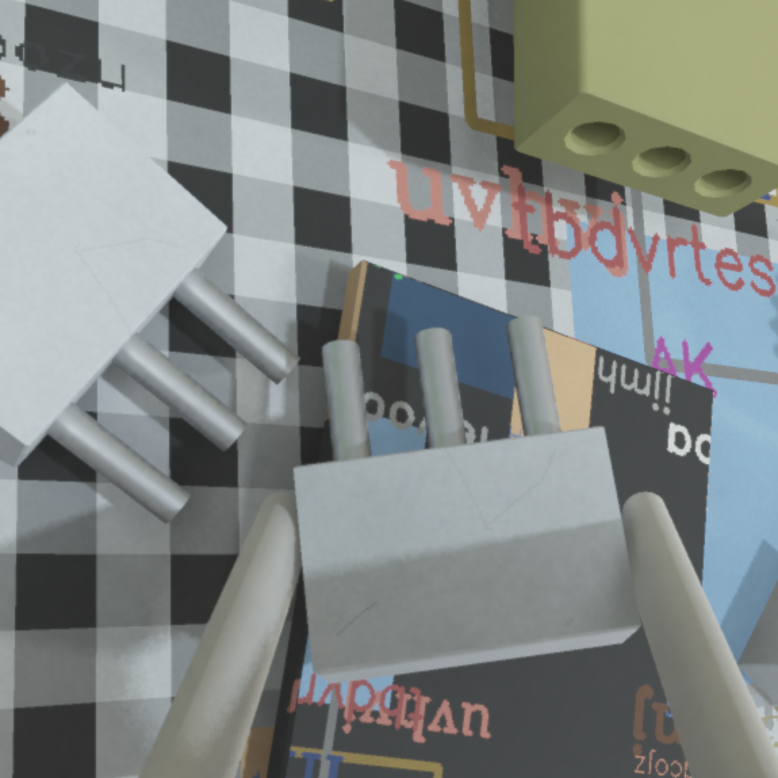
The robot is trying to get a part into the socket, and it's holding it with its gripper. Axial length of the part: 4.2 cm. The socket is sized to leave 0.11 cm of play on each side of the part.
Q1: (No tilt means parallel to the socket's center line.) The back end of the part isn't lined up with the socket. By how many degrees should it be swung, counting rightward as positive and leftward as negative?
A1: -8.8°
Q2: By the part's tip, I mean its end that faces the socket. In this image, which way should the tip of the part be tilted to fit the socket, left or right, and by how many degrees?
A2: Right, 8.8 degrees
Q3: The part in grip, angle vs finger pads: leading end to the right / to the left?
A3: Left
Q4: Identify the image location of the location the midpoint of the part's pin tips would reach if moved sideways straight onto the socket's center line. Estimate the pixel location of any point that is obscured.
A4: (668, 360)
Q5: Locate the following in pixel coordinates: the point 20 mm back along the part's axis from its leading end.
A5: (453, 482)
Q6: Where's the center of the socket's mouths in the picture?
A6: (661, 162)
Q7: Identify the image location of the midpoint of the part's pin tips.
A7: (432, 336)
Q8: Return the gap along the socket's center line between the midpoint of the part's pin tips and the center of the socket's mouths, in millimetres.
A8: 30
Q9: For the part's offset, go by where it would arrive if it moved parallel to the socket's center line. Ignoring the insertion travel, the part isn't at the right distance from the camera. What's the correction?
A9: Move it farther from the camera.
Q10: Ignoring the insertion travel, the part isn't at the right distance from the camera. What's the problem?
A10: It's too close to the camera.
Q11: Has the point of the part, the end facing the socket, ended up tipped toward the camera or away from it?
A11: Away from it
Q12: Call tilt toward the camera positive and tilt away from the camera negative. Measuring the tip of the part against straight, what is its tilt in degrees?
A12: -4.5°
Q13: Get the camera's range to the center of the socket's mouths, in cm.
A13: 15.1 cm
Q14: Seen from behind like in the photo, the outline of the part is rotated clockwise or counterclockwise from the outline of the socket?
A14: counterclockwise
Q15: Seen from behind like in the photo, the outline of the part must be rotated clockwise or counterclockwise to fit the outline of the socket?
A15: clockwise
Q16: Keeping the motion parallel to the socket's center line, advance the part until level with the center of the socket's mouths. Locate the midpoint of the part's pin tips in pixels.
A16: (435, 125)
